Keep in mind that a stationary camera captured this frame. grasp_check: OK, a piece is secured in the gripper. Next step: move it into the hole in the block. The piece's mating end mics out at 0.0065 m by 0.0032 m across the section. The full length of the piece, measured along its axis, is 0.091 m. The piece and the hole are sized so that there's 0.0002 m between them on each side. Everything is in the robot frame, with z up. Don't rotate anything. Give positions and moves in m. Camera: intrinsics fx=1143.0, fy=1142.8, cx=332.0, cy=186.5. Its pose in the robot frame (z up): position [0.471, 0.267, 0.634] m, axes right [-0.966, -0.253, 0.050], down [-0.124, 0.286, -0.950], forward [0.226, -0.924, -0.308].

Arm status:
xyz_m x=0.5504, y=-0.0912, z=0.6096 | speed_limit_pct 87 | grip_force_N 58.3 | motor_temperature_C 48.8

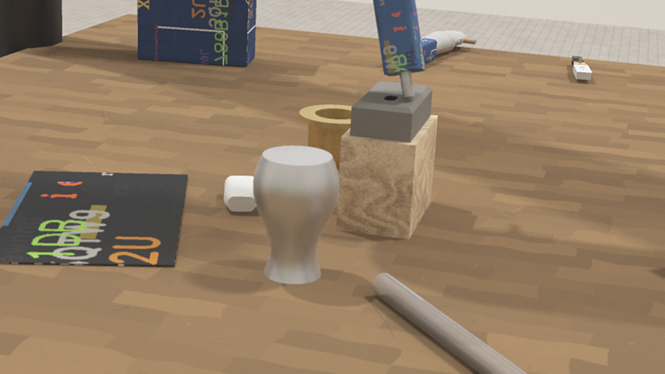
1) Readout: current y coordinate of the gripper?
-0.0912
